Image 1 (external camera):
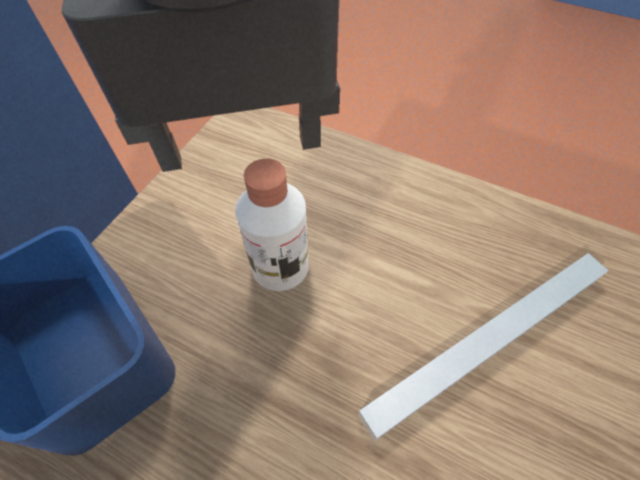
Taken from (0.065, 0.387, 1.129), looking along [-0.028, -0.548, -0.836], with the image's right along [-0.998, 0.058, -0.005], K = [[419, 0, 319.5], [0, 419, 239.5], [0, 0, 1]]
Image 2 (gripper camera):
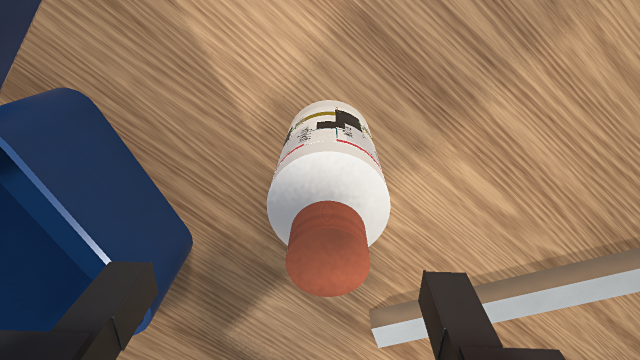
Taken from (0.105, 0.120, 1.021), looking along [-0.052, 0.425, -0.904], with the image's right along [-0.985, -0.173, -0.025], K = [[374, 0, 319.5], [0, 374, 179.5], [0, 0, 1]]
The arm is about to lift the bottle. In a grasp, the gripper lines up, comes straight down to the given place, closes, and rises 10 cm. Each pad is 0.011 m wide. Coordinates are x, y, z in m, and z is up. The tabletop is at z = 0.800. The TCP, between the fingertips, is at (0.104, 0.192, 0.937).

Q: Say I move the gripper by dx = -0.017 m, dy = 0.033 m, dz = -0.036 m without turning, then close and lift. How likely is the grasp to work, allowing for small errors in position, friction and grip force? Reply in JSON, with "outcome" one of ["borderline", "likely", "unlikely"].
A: {"outcome": "unlikely"}

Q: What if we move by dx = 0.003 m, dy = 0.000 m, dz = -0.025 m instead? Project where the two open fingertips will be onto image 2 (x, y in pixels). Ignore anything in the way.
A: (178, 227) and (396, 234)

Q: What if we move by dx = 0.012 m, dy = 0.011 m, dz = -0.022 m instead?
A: (148, 253) and (364, 260)
